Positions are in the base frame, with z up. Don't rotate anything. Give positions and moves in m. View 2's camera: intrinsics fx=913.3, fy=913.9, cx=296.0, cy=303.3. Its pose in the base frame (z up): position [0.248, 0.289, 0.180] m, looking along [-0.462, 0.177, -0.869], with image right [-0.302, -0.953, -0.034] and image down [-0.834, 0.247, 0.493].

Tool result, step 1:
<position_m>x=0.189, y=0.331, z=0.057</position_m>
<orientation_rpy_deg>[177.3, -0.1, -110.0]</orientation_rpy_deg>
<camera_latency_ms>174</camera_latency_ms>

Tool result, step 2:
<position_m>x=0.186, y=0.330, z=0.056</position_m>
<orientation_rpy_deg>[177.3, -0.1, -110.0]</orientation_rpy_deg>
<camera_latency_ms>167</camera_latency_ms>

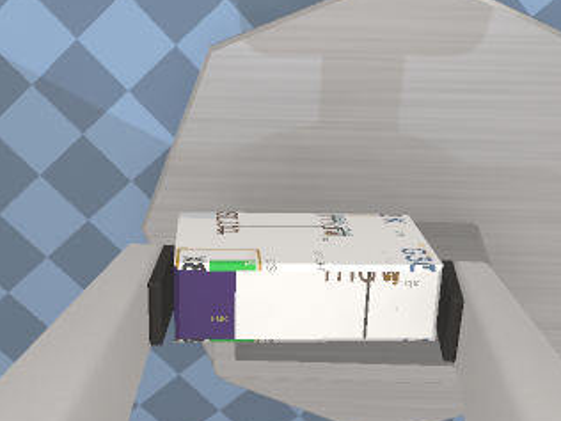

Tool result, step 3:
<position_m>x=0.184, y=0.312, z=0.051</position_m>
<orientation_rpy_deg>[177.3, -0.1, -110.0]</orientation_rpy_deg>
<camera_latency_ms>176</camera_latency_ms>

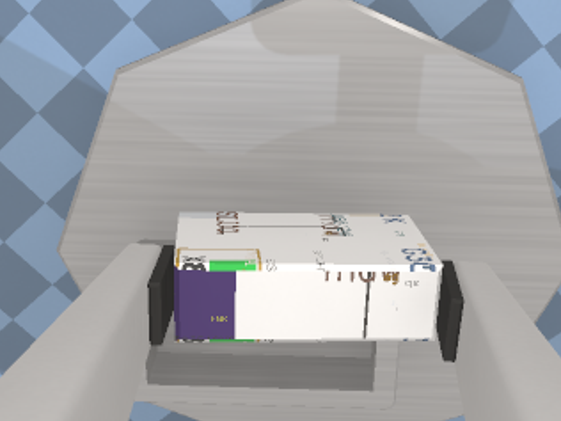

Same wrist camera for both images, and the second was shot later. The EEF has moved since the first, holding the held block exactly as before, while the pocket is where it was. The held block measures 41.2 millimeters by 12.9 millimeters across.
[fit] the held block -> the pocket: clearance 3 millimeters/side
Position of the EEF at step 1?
x=0.189, y=0.331, z=0.057

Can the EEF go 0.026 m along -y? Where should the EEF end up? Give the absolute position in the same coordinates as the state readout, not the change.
x=0.184, y=0.286, z=0.051
